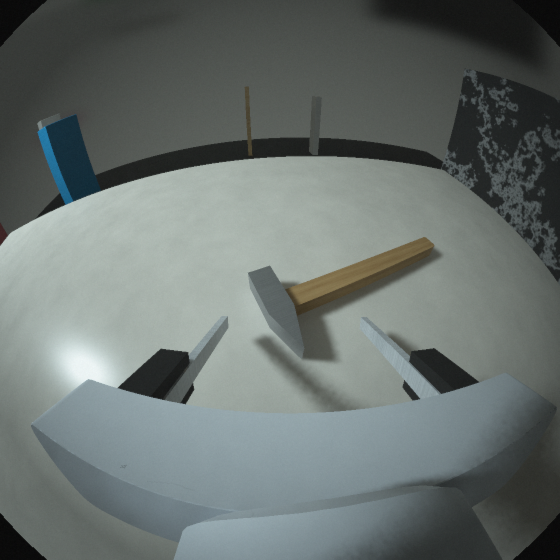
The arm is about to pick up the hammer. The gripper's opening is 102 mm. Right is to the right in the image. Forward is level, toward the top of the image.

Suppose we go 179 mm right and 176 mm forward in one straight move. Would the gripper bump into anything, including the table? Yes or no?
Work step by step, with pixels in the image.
Path of the gripper's tip: (295, 323) to (409, 212)
Height above the table: 20 mm to 20 mm
After 33 mm, a finger hits the hammer at (260, 296).
Answer: Yes
